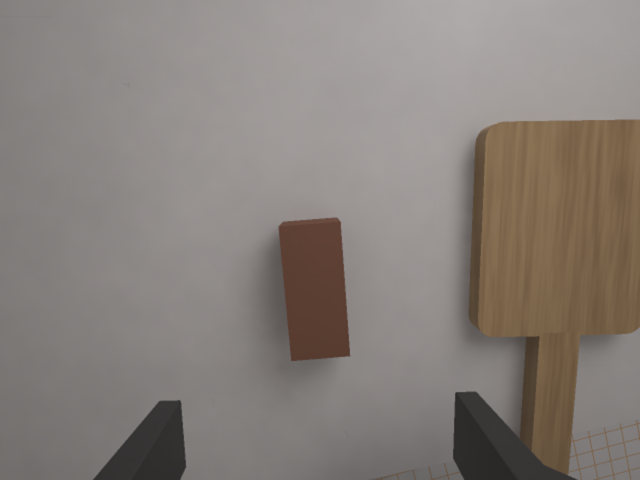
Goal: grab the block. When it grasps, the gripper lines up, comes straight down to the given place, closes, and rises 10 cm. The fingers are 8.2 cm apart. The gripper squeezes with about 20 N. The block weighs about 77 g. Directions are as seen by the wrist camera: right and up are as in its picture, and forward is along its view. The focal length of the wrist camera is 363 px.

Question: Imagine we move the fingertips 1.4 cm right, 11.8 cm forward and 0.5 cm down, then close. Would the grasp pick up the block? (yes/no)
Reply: yes
